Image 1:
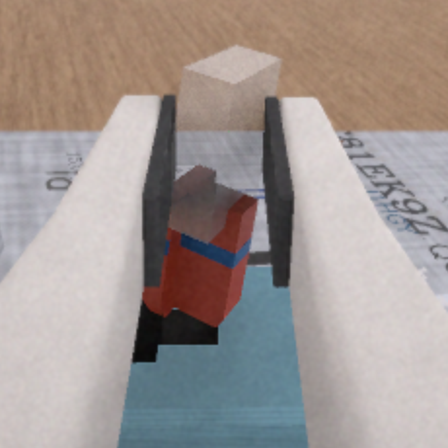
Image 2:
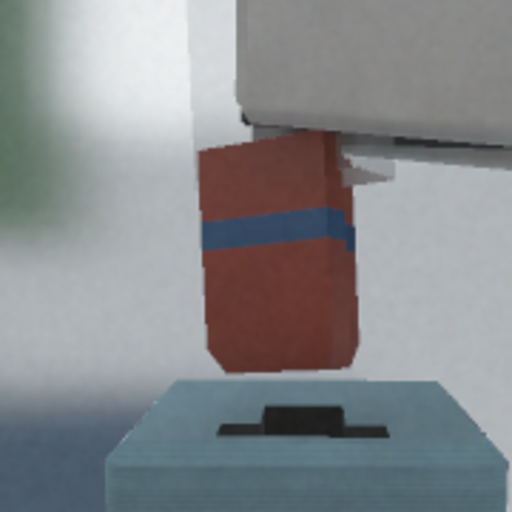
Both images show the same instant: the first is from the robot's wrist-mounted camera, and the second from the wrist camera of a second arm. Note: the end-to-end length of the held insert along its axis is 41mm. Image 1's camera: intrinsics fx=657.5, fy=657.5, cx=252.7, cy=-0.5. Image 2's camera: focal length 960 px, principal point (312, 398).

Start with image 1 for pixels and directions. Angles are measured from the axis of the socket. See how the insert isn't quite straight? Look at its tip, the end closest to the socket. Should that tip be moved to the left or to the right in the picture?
Right
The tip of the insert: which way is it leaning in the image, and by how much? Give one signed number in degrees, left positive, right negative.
8°
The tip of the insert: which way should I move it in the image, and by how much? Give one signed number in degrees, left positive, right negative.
-8°
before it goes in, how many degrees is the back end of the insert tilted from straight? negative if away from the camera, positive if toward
-2°
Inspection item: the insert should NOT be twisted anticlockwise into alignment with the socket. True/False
False
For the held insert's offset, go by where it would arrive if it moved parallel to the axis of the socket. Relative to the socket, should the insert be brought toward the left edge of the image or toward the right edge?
It should be brought toward the left edge.
